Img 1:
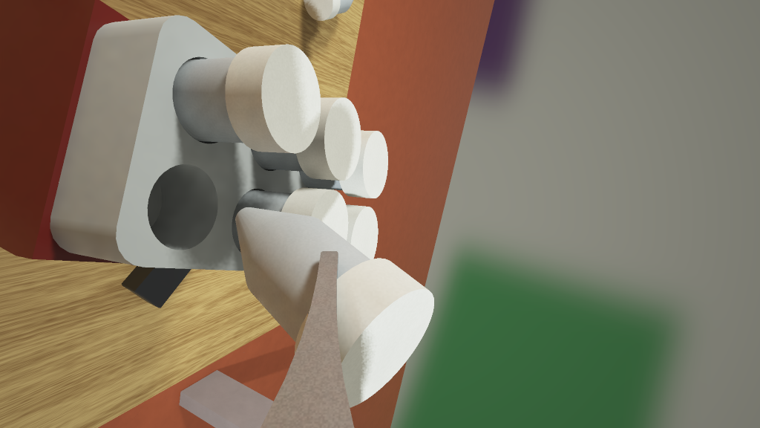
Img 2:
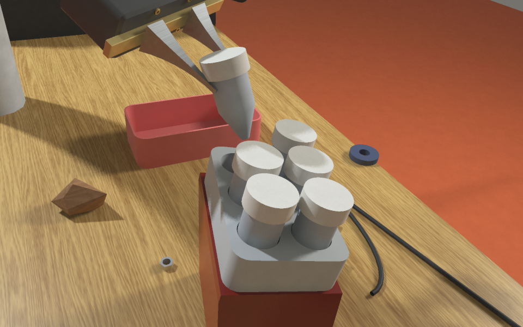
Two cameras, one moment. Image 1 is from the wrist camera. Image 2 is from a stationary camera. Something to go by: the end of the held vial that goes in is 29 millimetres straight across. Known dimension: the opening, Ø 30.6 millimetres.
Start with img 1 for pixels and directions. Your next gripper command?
Tilt the held vial's tail end 24° toward the top of the picture and 14° further from the camera, pivoting on its tip. Move the held vial 0.9 mm toward the top of the picture. Then push it straight in.
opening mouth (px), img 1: (186, 207)
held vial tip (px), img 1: (245, 216)
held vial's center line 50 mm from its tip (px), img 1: (341, 306)
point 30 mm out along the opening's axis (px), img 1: (255, 215)
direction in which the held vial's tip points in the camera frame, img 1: [-0.69, -0.47, 0.54]
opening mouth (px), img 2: (238, 163)
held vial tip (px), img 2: (245, 137)
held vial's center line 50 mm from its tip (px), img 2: (228, 77)
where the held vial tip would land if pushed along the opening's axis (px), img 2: (237, 164)
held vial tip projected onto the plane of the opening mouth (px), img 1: (186, 209)
